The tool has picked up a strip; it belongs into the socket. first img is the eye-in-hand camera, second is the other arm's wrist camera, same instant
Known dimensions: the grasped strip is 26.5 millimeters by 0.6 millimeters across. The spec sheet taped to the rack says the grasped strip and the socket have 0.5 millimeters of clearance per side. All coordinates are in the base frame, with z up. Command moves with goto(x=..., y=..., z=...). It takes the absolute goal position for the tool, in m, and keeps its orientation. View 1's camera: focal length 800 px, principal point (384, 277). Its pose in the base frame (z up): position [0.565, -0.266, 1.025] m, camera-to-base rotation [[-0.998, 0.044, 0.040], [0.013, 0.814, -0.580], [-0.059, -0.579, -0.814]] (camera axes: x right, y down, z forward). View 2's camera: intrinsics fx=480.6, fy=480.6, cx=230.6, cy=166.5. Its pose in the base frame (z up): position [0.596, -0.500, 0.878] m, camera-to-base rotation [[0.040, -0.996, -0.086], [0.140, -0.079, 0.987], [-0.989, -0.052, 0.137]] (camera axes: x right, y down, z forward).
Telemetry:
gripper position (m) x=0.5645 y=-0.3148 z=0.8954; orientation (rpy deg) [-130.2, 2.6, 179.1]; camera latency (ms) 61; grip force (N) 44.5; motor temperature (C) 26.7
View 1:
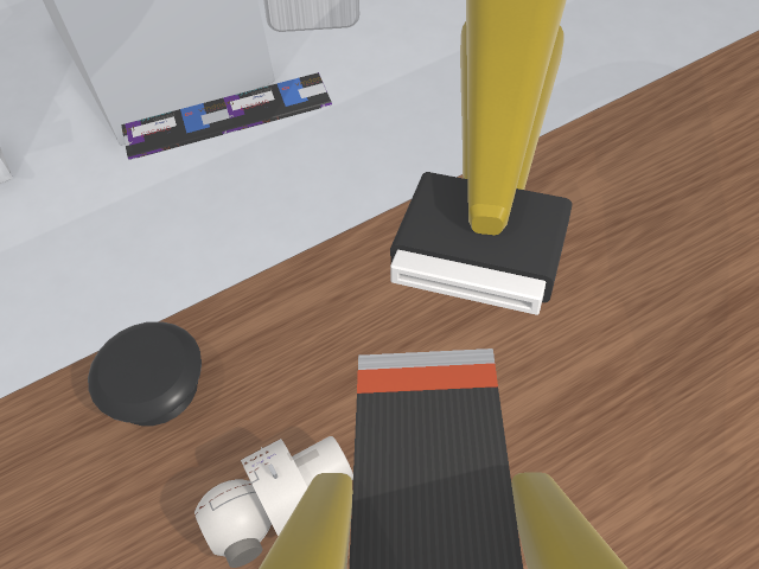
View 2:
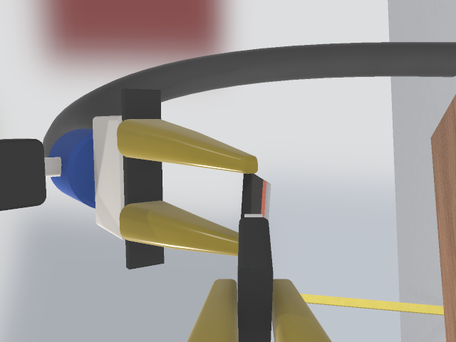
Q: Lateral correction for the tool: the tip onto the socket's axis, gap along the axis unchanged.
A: goto(x=0.5605, y=-0.3141, z=0.9002)
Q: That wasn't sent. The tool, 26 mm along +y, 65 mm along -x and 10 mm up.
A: goto(x=0.4995, y=-0.2888, z=0.9054)
